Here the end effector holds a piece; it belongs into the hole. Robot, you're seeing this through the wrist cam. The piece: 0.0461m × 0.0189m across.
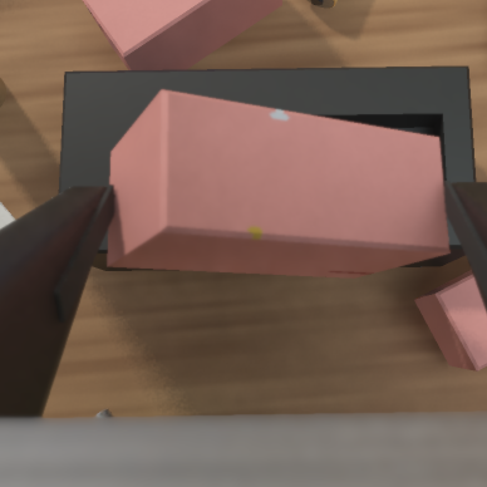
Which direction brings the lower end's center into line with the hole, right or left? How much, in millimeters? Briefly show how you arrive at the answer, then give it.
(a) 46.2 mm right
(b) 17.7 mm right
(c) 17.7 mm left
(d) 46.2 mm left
Lower end at (239, 220), hole at (331, 162)
Gap along the axis ≈ 22.3 mm
Pushed straight in, it lands at (247, 237)
Its miss has a component of 84.3 px left
Scale that way ≈ 4.75 px/mm
Offset = 84.3 / 4.75 = 17.7 mm
=> b
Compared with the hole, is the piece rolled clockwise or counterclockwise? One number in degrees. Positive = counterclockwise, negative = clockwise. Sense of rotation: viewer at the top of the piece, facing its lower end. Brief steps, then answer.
Across its lower end, its midline runs from (238, 172) to (240, 269)
Matched to the hole, that would run from (238, 172) to (240, 269)
So it's rolled about 0°
=> 0
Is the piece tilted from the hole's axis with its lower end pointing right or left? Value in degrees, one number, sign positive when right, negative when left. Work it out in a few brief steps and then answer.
Lower end at (239, 220)
20 mm back along its center line: (293, 191)
If it were straight, that would be at (229, 198)
The difference has a component of 63.3 px right
At about 6.7 px/mm, that's 63.3 / 6.7 = 9.4 mm
Its top leans asin(9.4 / 20) = 28° that way, so its lower end points left
=> -28
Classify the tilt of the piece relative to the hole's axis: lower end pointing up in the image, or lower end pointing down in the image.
Down
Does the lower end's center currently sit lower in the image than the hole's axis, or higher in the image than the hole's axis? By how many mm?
16.2 mm lower
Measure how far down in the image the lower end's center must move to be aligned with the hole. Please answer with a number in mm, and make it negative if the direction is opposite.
-16.2
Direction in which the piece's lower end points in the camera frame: [-0.47, 0.23, 0.85]
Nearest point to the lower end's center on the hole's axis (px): (338, 131)
